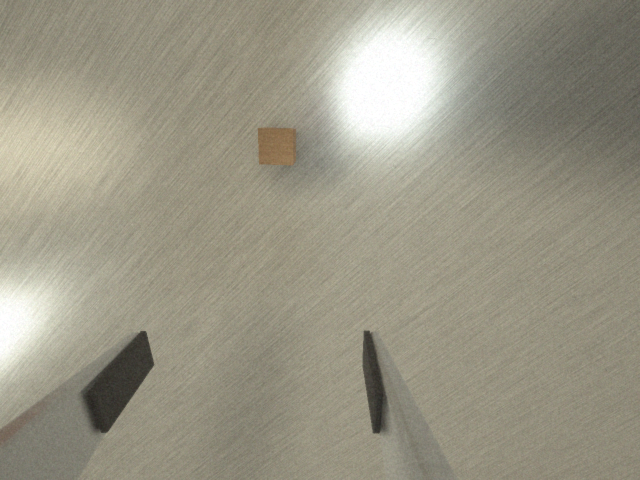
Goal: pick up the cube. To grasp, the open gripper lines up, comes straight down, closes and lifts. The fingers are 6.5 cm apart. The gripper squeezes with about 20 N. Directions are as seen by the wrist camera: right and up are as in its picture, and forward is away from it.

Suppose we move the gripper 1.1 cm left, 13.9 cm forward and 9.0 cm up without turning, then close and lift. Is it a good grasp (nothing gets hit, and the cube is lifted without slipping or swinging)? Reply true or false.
true

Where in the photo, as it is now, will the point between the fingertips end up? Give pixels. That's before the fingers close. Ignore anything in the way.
(278, 163)

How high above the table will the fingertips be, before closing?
1.2 cm
